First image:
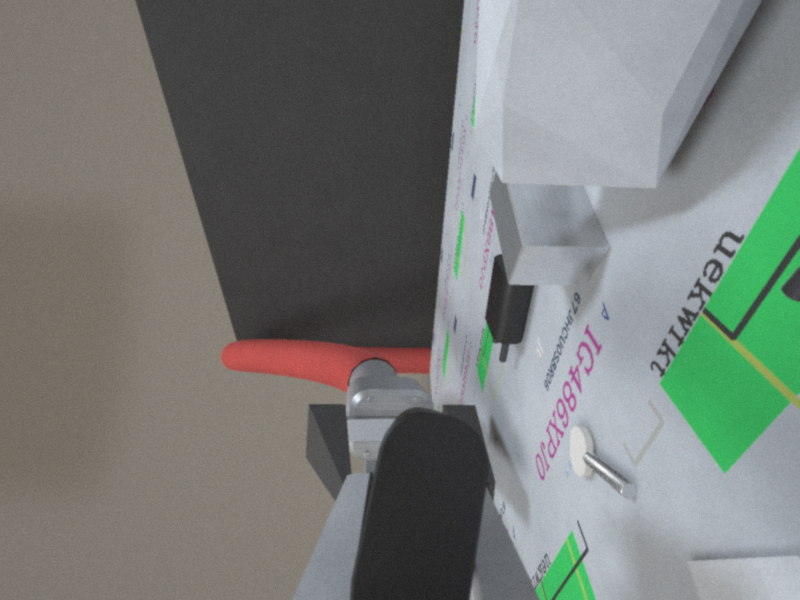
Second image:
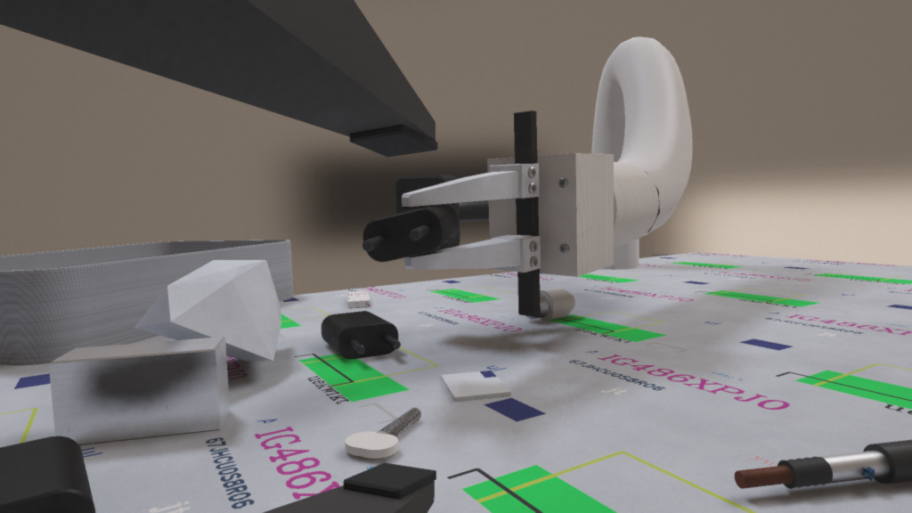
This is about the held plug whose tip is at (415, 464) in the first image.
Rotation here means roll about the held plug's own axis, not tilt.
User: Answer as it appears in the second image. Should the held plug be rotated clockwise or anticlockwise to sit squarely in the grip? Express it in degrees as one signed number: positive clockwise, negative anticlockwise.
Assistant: 12
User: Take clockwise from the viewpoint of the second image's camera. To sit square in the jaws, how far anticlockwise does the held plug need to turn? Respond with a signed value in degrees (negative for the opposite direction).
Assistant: -12
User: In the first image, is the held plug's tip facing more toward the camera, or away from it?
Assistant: away
